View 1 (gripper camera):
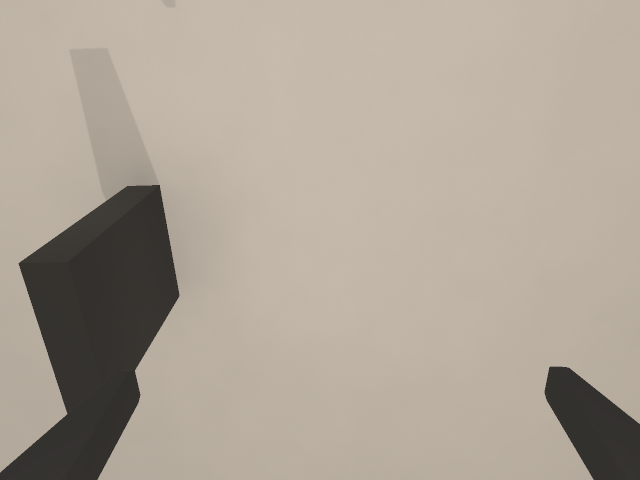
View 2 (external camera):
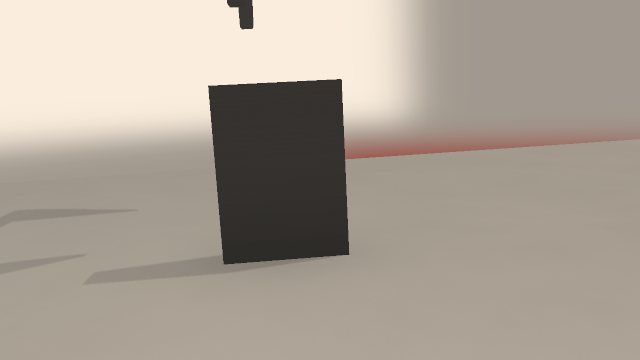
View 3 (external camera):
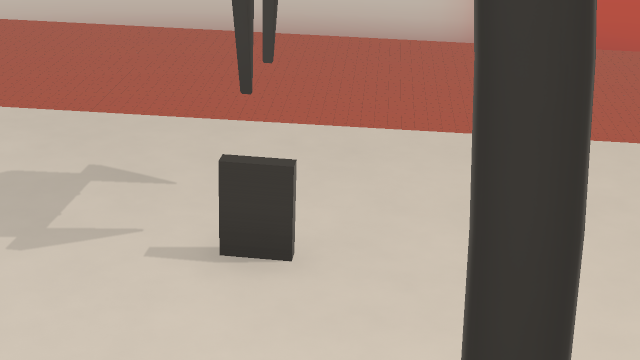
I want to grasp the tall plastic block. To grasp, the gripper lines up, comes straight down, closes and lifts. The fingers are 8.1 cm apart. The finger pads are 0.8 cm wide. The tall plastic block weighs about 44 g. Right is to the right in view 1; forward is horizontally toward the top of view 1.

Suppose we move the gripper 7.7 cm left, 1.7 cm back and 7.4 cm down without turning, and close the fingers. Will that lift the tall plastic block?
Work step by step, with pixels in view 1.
Open fingertips: [13, 281] and [234, 277]
Their height above the table: 3.3 cm
Way in: clear.
The fingers overlap it by 3.9 cm from their tips.
Width at the pads: 1.3 cm
Once gripped, the pads press on it head-on.
Weight: about 44 g
Center of mass: [119, 283], 0.0 cm horizontally from the middle of where it's gripped
The pads can hold that.
Answer: Yes

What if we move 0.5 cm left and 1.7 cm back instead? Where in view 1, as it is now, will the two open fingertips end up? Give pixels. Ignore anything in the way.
[127, 445] and [507, 444]

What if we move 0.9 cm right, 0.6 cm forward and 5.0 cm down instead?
[230, 253] and [510, 248]

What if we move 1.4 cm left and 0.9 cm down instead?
[92, 354] and [464, 350]

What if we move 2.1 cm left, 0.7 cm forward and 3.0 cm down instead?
[97, 278] and [416, 273]
